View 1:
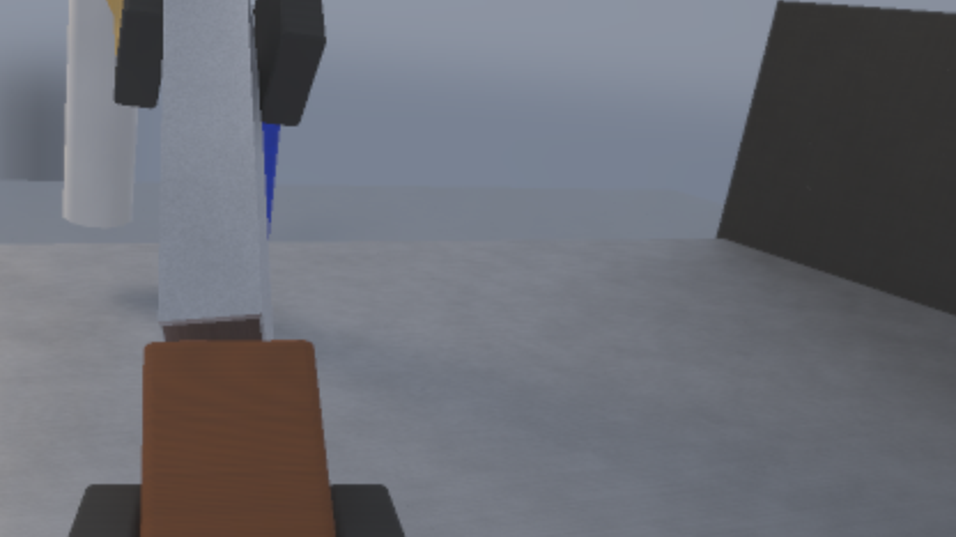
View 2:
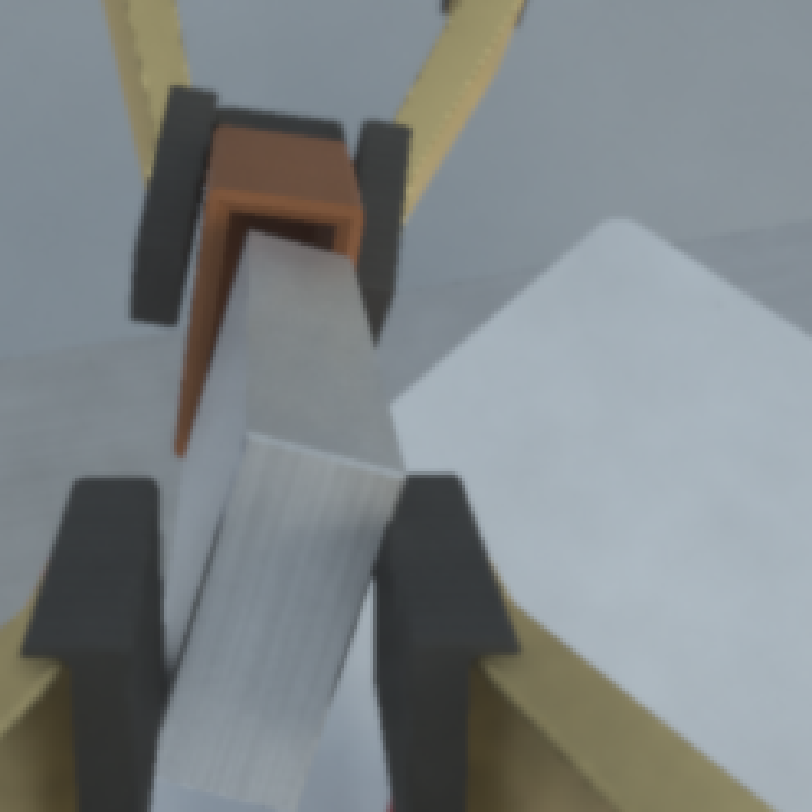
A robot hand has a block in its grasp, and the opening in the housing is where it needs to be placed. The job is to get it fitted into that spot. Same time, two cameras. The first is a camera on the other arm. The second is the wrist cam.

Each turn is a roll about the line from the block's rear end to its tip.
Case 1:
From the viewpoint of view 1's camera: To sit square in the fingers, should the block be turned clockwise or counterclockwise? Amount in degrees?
Clockwise, 17°
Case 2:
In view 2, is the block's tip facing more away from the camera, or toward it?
Away
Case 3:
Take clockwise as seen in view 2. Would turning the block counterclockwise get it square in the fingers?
Yes
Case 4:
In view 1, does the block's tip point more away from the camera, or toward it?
Toward
